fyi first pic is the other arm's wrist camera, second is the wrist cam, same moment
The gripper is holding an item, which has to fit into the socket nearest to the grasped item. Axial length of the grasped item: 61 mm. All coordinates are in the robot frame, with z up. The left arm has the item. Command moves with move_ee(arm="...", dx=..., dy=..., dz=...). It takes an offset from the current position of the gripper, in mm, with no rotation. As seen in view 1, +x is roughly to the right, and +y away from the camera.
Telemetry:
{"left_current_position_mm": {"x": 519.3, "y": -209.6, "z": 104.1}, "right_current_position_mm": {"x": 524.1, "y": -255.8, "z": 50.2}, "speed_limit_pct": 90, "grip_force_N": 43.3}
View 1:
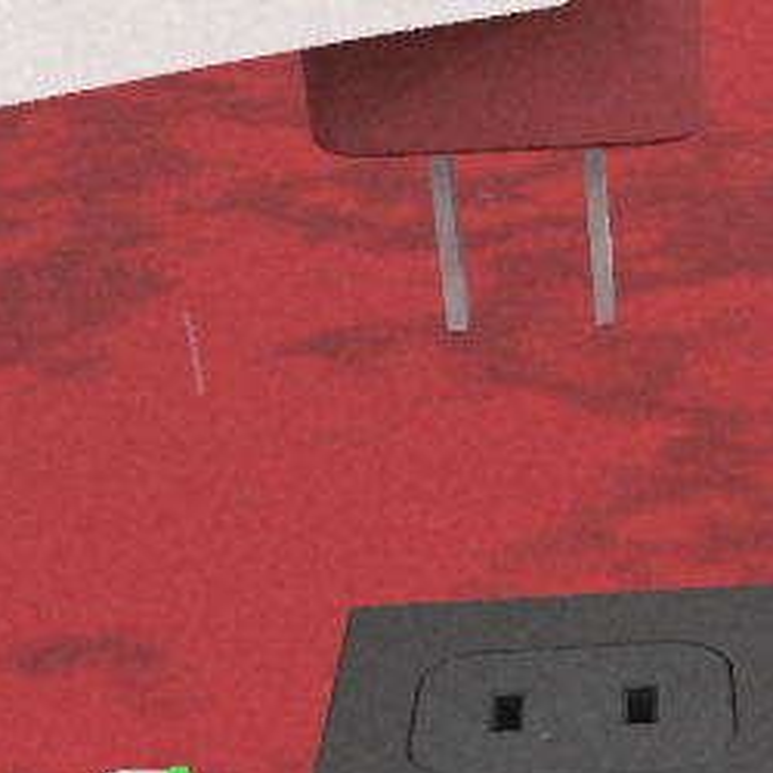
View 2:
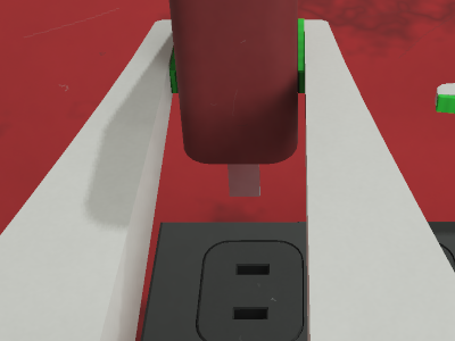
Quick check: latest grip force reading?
43.3 N

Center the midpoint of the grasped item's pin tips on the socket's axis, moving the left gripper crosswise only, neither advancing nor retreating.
move_ee(arm="left", dx=0.4, dy=0.1, dz=0.0)
